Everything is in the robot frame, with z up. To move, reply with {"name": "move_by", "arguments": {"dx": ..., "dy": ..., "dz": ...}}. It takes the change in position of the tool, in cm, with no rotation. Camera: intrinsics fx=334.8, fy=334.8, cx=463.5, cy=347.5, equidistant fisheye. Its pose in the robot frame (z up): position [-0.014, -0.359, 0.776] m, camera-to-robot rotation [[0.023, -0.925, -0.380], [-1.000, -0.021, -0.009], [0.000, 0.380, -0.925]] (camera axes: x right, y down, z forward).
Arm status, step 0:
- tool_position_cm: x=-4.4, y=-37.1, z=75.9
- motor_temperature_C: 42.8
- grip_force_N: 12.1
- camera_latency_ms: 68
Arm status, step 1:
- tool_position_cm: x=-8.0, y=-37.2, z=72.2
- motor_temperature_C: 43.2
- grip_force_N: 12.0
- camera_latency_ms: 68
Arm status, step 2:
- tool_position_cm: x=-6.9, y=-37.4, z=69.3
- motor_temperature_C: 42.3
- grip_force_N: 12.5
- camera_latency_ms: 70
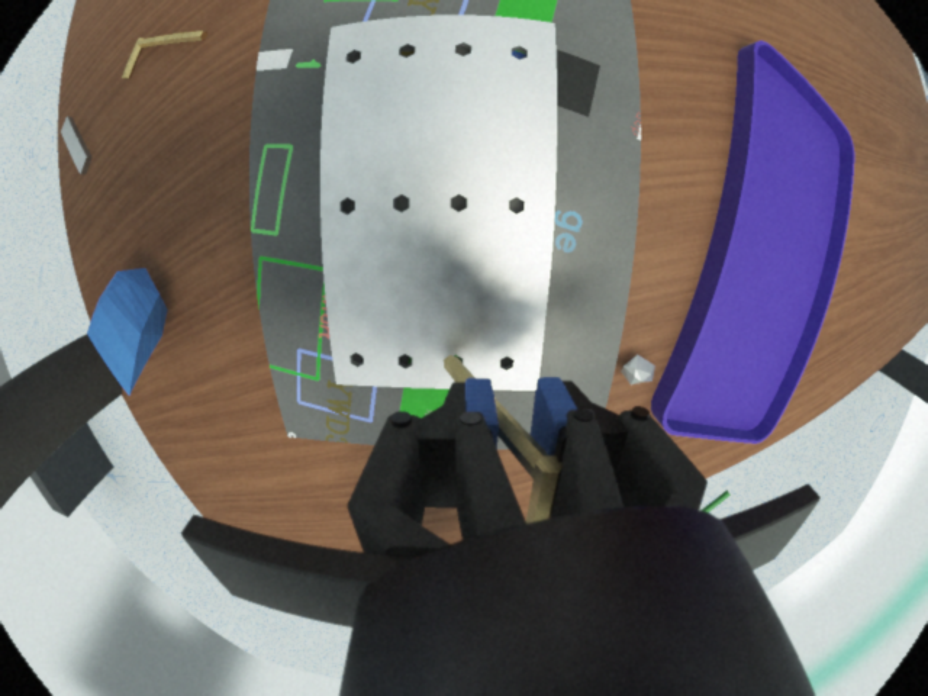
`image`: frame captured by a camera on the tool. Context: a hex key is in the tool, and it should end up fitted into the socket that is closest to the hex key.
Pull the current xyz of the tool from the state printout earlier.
x=-6.9, y=-37.4, z=69.3

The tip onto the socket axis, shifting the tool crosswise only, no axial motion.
{"name": "move_by", "arguments": {"dx": -0.3, "dy": -0.2, "dz": 0.0}}

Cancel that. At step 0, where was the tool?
x=-4.4, y=-37.1, z=75.9
